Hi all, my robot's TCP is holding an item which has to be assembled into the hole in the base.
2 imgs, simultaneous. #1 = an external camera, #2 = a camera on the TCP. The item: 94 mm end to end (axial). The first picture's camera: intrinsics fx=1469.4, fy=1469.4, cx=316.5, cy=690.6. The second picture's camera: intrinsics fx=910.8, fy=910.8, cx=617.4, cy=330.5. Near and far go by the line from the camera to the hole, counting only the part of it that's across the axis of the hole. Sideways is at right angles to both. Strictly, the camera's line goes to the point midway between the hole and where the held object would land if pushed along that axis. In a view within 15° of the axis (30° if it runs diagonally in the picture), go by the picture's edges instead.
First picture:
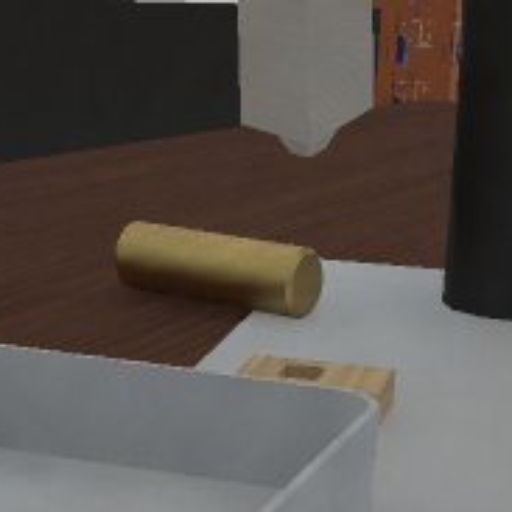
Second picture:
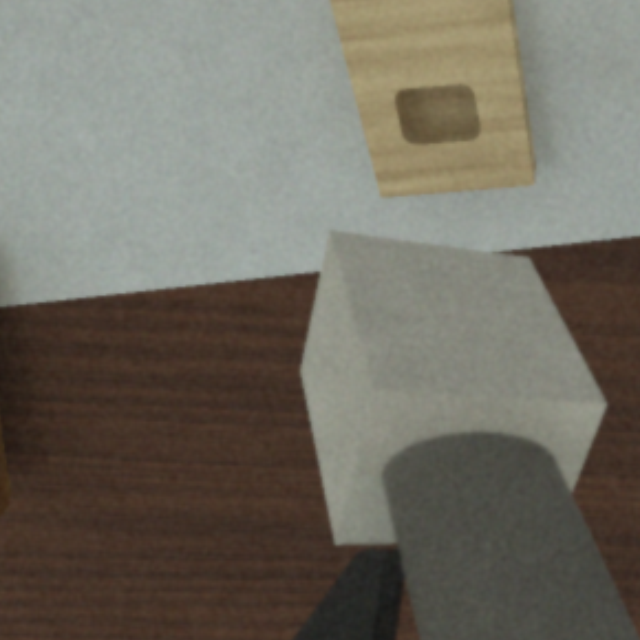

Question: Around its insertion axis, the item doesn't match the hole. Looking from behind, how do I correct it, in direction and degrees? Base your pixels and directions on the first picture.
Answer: Counter-clockwise by 24.7°

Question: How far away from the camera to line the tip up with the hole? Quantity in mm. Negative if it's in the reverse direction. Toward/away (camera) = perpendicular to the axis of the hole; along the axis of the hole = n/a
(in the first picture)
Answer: 2.7

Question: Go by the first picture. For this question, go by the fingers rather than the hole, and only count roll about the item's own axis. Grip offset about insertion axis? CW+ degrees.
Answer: +14.5°

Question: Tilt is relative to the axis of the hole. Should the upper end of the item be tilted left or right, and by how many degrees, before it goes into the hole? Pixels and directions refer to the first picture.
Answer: Right, 3.8 degrees

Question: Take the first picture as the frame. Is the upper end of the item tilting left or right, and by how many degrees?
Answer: Left, 3.8 degrees

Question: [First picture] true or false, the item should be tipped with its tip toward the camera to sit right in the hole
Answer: true
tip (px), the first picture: x=308, y=148
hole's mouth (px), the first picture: x=301, y=372
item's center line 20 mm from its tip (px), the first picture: x=307, y=84
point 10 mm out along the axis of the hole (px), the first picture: x=303, y=341
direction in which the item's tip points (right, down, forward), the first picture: [0.01, 0.71, 0.70]
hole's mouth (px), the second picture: x=438, y=115
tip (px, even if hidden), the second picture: x=404, y=281
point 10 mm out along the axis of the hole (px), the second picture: x=432, y=133
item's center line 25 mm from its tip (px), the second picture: x=433, y=362
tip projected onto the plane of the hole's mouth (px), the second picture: x=451, y=117
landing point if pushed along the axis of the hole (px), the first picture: x=296, y=373
